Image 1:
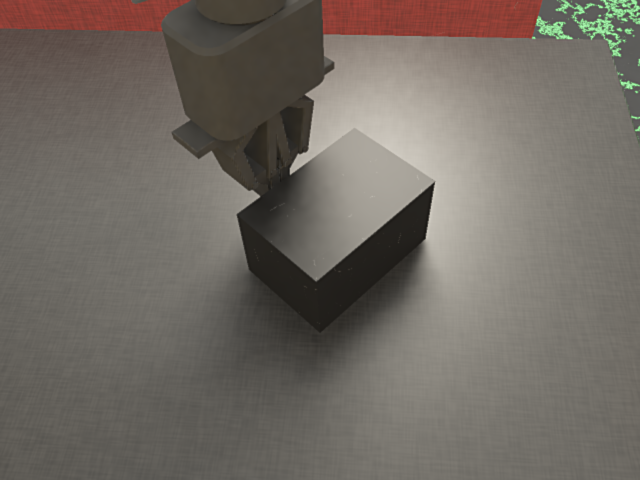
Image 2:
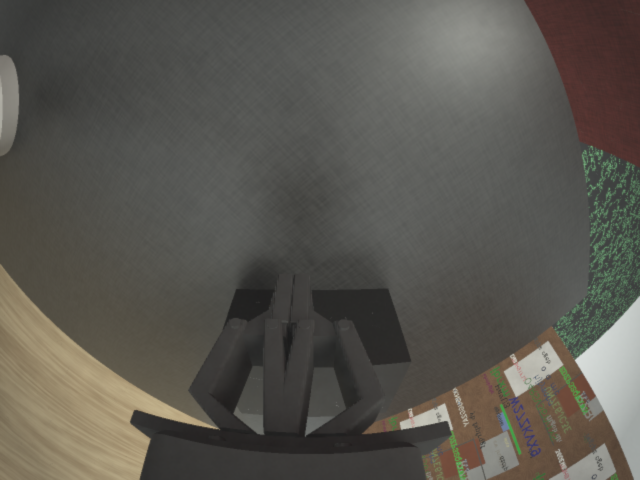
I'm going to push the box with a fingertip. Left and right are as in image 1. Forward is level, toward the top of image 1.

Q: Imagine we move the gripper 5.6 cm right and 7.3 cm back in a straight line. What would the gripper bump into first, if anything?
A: The box
